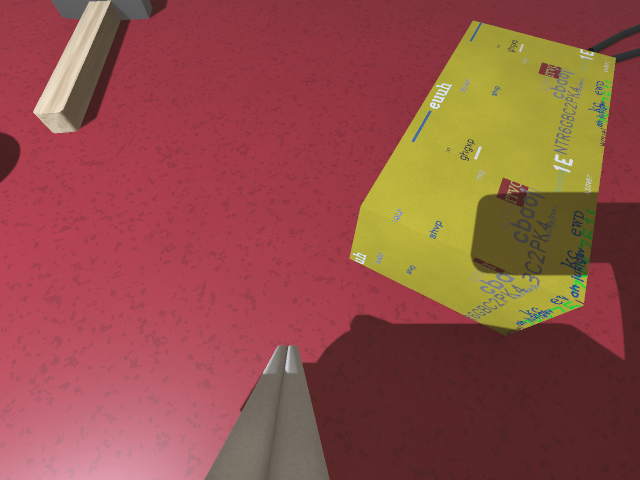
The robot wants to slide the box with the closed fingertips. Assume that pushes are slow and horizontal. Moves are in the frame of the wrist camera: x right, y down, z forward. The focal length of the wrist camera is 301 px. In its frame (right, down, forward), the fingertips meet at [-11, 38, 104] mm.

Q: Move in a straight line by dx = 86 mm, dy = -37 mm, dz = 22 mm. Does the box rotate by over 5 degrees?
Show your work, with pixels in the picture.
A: The push goes from [288, 350] to [498, 241].
In the picture, it goes mostly right.
The center of mass is at [486, 154]. Projected to the push's height, it's at [501, 133].
The push's line passes below the center of mass.
Pushing right, below the center of mass, turns it counterclockwise.
Answer: Yes.

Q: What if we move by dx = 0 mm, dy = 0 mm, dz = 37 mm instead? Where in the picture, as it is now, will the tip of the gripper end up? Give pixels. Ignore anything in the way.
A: [296, 321]

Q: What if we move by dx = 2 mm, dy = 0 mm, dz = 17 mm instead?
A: [298, 334]
